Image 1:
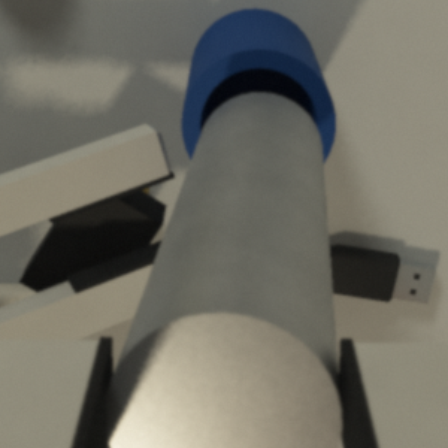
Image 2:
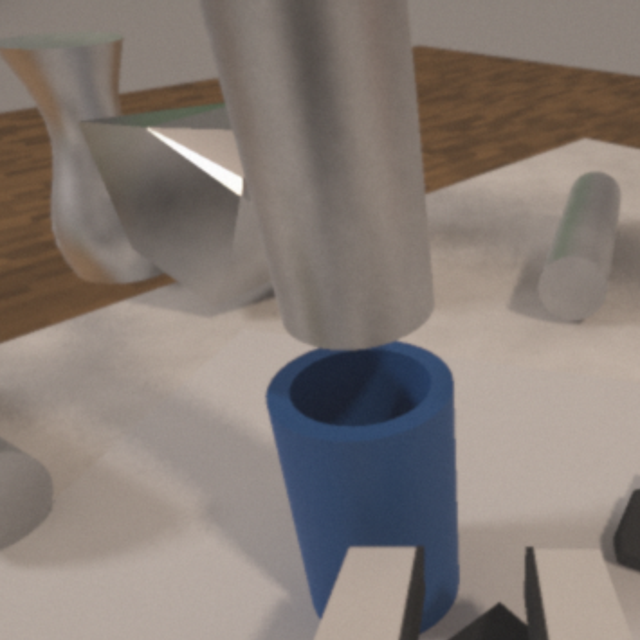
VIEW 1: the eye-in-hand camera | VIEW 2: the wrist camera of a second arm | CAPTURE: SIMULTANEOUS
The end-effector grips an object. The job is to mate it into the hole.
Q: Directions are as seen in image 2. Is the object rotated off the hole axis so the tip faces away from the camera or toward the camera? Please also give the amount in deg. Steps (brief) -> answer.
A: If it were straight, the object would be seen about 64° from end-on
It's seen about 61° from end-on
Its back end leans 64 - 61 = 3° toward the camera, so its tip points away from the camera
Answer: away, 3°

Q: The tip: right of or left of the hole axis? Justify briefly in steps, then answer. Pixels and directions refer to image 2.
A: Tip at [359, 307], hole at [361, 384]
Gap along the axis ≈ 17.5 mm
Pushed straight in, it lands at [368, 386]
Its miss has a component of 7.1 px right
Scale that way ≈ 5.01 px/mm
Offset = 7.1 / 5.01 = 1.4 mm
Answer: right

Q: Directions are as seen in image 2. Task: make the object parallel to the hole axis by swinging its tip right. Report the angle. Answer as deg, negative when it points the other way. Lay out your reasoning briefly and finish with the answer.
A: Tip at [359, 307]
30 mm back along its center line: [330, 141]
If it were straight, that would be at [338, 138]
The difference has a component of 8.8 px left
At about 6.39 px/mm, that's 8.8 / 6.39 = 1.4 mm
Its back end leans asin(1.4 / 30) = 3° that way, so its tip points right
Answer: -3

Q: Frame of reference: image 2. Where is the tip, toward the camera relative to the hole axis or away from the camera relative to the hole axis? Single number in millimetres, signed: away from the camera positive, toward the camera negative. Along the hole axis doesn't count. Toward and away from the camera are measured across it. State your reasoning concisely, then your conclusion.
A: Image 2: tip at [359, 307], hole at [361, 384]
Image 1: tip at [260, 153], hole at [258, 125]
Let g be the gap along the axis, d the offset away from image 2's camera, and s the offset to the right in image 2
s ≈ 1.4 mm
In image 2 it looks 14.3 mm out along the axis: 0.84 g + 0.54 d = 14.3
In image 1 it looks -0.3 mm across the axis (right is positive): 0.94 d + 0.35 s = -0.3
Solving: g = 17.6 mm, d = -0.8 mm
Answer: -0.8
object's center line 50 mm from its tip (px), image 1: [249, 229]
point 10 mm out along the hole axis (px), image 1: [259, 137]
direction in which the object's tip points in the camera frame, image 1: [0.06, -0.29, 0.96]
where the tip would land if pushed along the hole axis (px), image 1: [258, 132]

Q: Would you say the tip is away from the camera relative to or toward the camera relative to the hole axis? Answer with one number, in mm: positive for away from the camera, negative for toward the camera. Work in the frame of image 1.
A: 1.6

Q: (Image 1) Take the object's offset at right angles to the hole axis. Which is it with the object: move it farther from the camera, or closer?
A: Move it closer to the camera, 1.6 mm.

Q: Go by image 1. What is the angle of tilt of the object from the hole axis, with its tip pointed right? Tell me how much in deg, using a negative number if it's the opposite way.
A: 4

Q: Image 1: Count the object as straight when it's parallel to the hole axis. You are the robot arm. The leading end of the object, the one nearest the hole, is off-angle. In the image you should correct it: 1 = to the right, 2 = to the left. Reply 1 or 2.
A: 2
